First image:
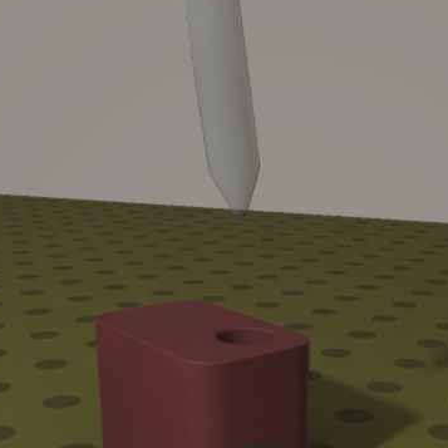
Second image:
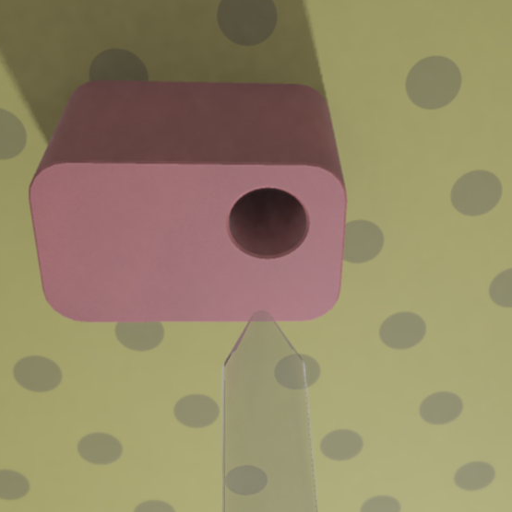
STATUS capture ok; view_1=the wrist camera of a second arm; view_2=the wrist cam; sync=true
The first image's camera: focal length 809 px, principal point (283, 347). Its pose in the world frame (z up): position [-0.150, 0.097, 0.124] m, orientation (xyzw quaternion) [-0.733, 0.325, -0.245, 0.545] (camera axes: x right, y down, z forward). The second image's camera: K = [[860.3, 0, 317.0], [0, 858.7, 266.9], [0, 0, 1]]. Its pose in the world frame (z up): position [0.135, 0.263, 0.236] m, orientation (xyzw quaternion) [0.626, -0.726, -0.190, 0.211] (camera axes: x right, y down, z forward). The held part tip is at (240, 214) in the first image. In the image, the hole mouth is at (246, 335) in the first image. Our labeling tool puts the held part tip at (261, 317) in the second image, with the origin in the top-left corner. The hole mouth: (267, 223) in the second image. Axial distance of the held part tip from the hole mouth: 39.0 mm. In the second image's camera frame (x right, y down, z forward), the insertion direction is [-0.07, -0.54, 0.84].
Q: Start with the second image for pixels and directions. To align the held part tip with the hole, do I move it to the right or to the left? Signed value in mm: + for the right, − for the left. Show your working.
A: Leading end at (261, 317), hole at (267, 223)
Gap along the axis ≈ 39.0 mm
Pushed straight in, it lands at (259, 223)
Its miss has a component of 8.8 px to the left
Scale that way ≈ 4.09 px/mm
Offset = 8.8 / 4.09 = 2.2 mm
Answer: 2.2
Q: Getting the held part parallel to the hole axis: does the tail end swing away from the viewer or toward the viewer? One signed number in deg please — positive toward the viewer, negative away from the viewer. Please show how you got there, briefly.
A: If it were straight, the held part would be seen about 36° from end-on
It's seen about 46° from end-on
Its tail end leans 46 - 36 = 10° away from the viewer, so its leading end points toward the viewer
Answer: 10
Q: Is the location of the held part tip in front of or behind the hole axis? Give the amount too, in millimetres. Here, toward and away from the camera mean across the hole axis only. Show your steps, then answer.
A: The second image: leading end at (261, 317), hole at (267, 223)
The first image: leading end at (240, 214), hole at (246, 335)
Let g be the gap along the axis, d the offset away from the second image's camera, and s the offset to the right in the second image
s ≈ -2.2 mm
In the second image it looks 19.3 mm out along the axis: 0.5 g + 0.87 d + 0.01 s = 19.3
In the first image it looks 38.0 mm out along the axis: 0.96 g - 0.17 d - 0.21 s = 38.0
Solving: g = 39.1 mm, d = -0.2 mm
Answer: 0.2 mm in front
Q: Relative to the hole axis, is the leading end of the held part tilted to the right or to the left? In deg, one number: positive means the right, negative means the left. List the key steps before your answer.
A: Leading end at (261, 317)
30 mm back along its center line: (266, 435)
If it were straight, that would be at (263, 416)
The difference has a component of 2.2 px to the right
At about 5.58 px/mm, that's 2.2 / 5.58 = 0.4 mm
Its tail end leans asin(0.4 / 30) = 1° that way, so its leading end points to the left
Answer: -1
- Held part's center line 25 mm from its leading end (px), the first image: (229, 134)
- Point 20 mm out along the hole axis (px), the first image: (245, 275)
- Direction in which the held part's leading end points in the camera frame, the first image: [0.12, 0.91, 0.40]
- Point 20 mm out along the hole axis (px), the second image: (269, 267)
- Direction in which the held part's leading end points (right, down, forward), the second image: [-0.08, -0.67, 0.73]
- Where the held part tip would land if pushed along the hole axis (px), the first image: (242, 334)
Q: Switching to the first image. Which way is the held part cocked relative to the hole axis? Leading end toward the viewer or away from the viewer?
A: Away
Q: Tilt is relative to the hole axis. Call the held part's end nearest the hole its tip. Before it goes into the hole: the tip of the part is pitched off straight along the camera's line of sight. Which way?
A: Away from the lens
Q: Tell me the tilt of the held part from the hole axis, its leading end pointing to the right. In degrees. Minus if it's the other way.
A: 7
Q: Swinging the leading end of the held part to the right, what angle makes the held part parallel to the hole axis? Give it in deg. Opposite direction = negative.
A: -7
